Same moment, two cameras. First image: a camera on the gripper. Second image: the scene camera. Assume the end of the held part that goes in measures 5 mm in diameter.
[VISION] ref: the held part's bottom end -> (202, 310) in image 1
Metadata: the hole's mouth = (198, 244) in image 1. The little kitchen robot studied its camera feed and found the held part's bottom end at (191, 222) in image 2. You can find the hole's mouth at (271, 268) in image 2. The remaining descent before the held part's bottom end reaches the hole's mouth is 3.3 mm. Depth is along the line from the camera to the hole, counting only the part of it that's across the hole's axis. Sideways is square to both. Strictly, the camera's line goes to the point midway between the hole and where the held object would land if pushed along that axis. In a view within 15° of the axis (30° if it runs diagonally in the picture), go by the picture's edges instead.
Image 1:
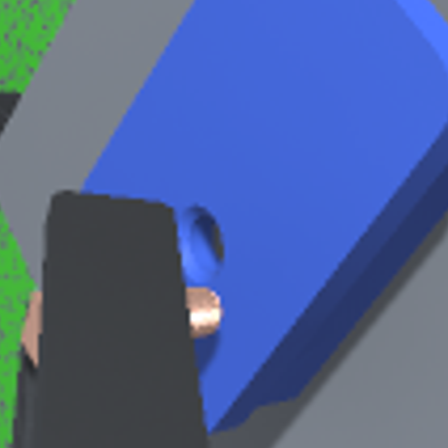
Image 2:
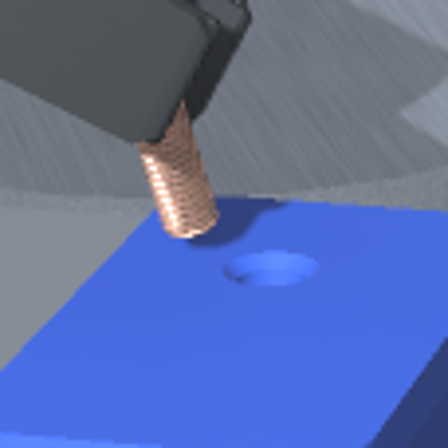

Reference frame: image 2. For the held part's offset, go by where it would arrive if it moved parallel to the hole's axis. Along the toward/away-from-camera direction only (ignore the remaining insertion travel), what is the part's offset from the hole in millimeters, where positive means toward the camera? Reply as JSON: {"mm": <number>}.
{"mm": -3}

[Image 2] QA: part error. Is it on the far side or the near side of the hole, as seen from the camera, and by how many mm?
Far side, 3 mm

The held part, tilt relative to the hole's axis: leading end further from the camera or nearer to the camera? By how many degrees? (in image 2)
further, 13°

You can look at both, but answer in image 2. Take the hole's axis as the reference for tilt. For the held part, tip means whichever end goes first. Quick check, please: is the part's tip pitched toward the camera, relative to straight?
No

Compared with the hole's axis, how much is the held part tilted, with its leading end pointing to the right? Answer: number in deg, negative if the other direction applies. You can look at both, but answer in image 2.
13

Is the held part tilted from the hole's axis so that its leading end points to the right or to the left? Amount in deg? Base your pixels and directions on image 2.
right, 13°

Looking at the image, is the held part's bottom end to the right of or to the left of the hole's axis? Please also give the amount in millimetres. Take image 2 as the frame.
left, 7 mm

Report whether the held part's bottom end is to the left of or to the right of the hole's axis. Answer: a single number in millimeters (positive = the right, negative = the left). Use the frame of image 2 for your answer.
-7

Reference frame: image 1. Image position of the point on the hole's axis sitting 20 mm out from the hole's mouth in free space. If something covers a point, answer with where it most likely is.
(46, 265)

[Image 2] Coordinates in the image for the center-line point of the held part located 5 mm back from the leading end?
(176, 174)

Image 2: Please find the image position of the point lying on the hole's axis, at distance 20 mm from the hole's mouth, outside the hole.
(263, 43)

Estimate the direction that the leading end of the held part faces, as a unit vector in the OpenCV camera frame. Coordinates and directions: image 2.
[0.21, 0.81, 0.55]

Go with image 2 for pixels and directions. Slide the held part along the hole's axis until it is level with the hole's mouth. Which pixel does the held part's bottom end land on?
(193, 259)

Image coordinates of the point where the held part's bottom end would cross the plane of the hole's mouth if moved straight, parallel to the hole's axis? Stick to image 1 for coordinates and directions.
(226, 306)

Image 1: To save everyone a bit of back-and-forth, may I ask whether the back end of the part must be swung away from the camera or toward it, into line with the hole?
Away

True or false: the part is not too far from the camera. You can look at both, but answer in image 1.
True

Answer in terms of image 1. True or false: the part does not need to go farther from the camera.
False
